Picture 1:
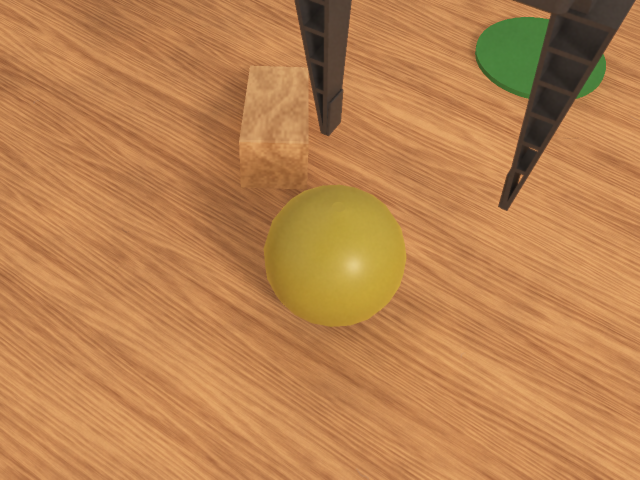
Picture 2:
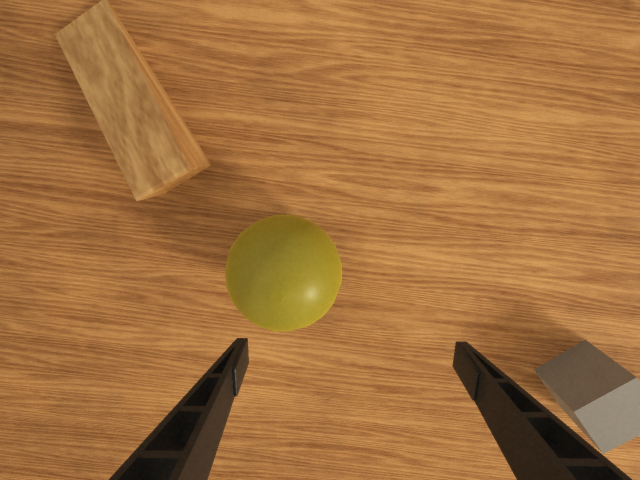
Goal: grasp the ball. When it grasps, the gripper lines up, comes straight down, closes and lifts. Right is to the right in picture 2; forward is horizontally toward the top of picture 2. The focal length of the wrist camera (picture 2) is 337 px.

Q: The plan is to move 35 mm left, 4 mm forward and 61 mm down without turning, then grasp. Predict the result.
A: It slips out of the fingers as they lift.

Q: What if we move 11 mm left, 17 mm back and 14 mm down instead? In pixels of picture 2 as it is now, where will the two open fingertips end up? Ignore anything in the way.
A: (232, 366) and (413, 369)

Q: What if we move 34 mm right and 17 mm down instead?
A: (333, 328) and (517, 331)

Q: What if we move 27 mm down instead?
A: (260, 316) and (432, 318)

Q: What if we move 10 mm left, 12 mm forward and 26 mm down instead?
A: (238, 294) and (414, 296)

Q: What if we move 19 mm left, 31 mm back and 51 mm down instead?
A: (237, 346) and (380, 349)

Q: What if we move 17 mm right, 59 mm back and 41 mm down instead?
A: (301, 400) and (446, 402)

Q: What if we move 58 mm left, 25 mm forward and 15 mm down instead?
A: (115, 277) and (306, 279)
